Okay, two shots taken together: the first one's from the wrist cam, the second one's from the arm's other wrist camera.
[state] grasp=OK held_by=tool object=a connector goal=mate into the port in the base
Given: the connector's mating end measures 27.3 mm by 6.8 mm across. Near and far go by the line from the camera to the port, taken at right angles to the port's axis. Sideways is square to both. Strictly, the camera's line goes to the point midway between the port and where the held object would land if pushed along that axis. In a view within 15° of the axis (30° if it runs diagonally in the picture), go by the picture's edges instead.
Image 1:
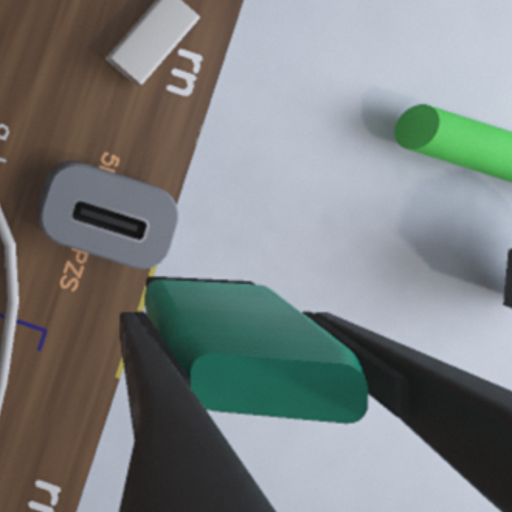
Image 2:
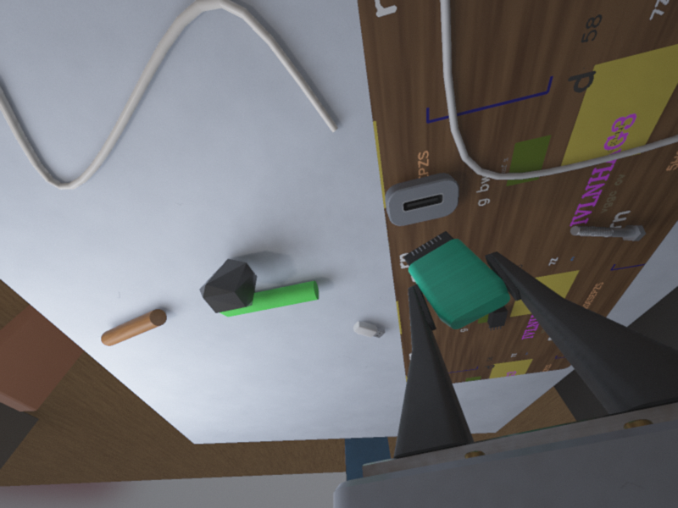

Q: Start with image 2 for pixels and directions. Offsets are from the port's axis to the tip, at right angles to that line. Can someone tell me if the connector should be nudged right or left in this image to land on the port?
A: It should be nudged right.
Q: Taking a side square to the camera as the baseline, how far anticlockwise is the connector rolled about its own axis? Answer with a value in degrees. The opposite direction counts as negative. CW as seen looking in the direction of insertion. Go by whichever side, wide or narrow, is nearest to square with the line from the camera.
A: -9
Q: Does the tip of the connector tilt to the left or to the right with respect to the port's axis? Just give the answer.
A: Left
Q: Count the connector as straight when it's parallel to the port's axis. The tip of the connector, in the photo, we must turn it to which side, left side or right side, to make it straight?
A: right
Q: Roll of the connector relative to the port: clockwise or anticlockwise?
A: Anticlockwise
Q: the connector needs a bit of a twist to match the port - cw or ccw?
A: cw
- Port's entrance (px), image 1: x=109, y=220
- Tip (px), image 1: x=199, y=291
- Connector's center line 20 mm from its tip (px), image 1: x=223, y=321
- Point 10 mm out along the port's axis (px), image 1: x=116, y=227
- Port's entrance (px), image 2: x=422, y=202
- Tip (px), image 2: x=425, y=247
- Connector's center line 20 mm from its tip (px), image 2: x=444, y=269
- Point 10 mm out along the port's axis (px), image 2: x=426, y=209
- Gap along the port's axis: 50.7 mm
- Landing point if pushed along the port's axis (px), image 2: x=404, y=203
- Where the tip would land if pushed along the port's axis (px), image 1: x=139, y=237
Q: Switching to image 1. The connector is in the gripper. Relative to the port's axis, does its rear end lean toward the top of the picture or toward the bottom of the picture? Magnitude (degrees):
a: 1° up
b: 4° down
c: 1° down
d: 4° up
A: d
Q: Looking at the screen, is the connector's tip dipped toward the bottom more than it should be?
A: Yes
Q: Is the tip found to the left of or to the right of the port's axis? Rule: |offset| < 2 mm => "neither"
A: Right
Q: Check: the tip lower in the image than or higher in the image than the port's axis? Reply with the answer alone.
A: Lower
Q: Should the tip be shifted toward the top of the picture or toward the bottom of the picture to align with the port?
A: Up
